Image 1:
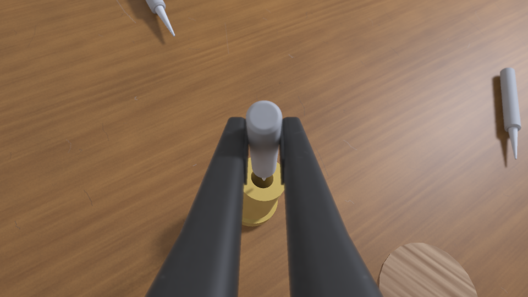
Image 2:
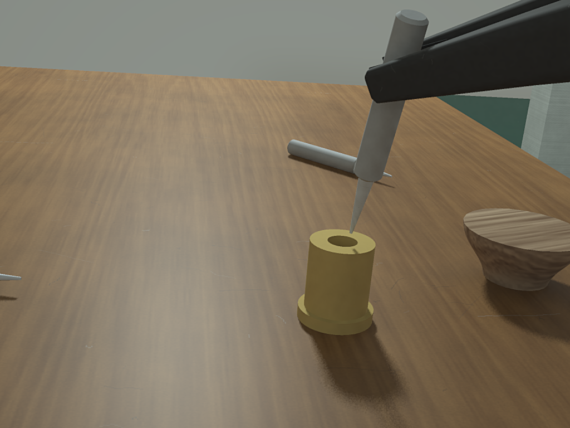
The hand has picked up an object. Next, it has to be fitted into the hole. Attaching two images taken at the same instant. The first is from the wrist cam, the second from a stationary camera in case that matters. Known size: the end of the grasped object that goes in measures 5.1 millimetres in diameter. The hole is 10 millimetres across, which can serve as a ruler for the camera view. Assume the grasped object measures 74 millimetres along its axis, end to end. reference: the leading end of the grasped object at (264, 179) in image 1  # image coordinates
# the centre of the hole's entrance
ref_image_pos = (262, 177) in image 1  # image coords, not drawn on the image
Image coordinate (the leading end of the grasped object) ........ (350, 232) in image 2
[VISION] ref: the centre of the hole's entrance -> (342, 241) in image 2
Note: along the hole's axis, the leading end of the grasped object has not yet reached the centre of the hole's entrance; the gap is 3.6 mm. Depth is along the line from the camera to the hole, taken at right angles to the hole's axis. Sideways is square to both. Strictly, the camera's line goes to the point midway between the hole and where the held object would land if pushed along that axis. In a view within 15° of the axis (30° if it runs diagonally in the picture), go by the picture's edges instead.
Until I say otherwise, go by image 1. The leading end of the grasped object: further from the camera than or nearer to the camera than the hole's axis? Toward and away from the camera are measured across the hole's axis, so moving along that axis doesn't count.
Nearer

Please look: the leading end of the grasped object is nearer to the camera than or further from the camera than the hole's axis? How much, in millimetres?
2 mm nearer

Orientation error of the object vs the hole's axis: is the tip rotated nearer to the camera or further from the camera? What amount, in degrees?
17 deg further

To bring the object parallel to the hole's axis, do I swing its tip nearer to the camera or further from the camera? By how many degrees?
17 deg nearer
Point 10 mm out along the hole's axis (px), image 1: (267, 167)
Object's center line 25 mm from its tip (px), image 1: (264, 164)
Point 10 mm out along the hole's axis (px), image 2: (345, 212)
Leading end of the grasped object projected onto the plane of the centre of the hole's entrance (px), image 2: (349, 243)
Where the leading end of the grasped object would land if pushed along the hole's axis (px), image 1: (262, 183)
